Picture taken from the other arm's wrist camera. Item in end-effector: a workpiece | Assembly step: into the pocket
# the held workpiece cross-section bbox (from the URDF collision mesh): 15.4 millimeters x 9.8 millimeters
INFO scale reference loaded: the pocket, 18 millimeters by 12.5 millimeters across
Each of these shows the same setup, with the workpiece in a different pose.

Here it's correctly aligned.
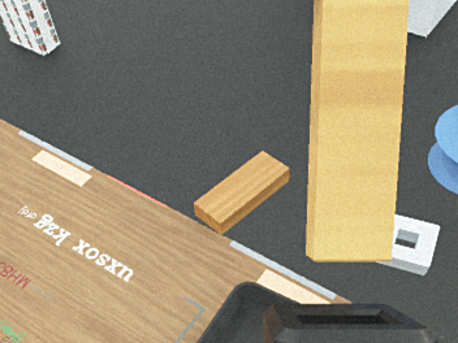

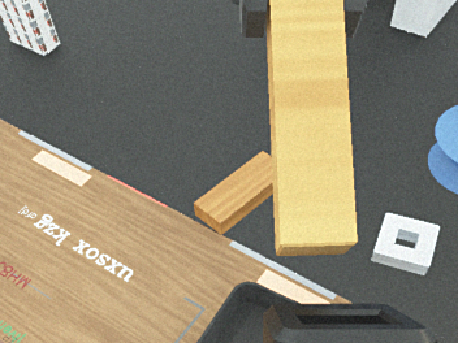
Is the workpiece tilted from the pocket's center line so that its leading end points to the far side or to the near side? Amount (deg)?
16 degrees to the near side

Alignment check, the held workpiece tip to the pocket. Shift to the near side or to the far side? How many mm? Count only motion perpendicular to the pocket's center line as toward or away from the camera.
0.9 mm to the near side

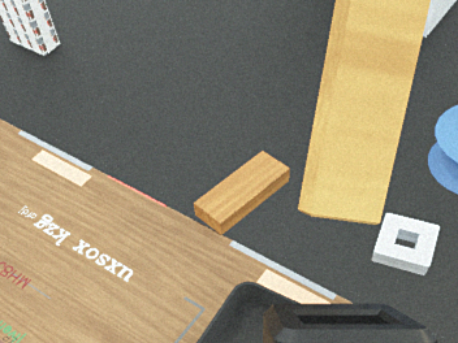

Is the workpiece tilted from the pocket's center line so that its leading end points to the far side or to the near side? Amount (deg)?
3 degrees to the far side

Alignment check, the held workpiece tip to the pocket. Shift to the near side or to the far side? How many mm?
7.7 mm to the near side

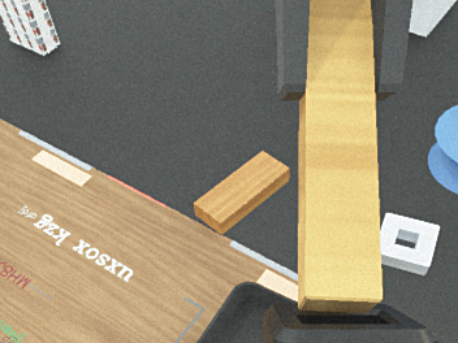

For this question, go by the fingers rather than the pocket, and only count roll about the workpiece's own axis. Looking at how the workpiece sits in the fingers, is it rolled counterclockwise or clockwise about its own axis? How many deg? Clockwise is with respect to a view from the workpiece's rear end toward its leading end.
1 degree counterclockwise

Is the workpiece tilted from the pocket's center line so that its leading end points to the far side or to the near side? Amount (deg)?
26 degrees to the near side

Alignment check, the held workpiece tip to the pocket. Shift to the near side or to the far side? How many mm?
1.7 mm to the far side

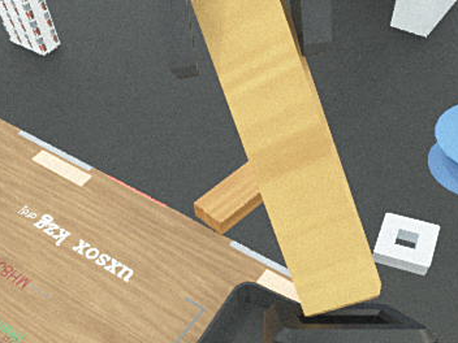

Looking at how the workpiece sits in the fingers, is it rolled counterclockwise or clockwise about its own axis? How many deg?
19 degrees clockwise

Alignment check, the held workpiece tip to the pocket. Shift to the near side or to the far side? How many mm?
0.1 mm to the near side

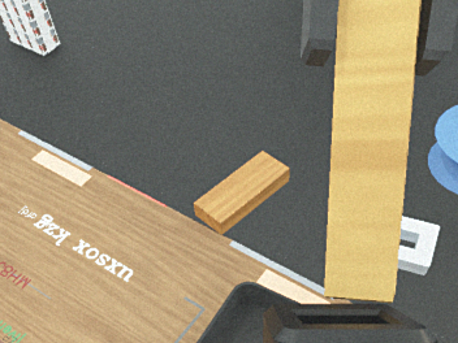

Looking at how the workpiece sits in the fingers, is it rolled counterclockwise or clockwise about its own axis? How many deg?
20 degrees clockwise

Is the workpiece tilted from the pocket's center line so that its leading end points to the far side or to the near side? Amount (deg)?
5 degrees to the far side

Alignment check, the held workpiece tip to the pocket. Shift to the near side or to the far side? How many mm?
15.6 mm to the near side

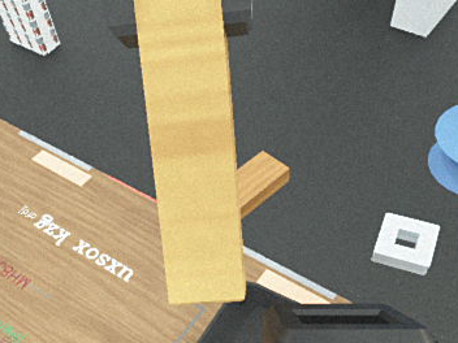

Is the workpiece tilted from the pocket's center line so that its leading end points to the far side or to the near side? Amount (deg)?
4 degrees to the far side

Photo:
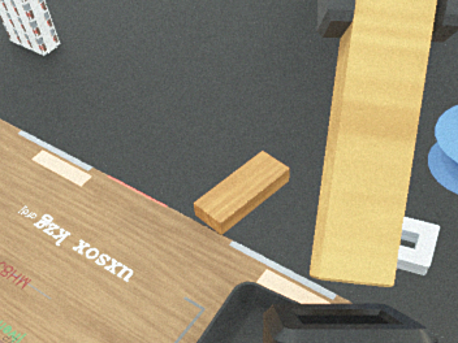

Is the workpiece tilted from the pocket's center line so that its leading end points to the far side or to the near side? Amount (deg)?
6 degrees to the near side

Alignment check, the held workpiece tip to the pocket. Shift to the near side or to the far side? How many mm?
2.3 mm to the near side
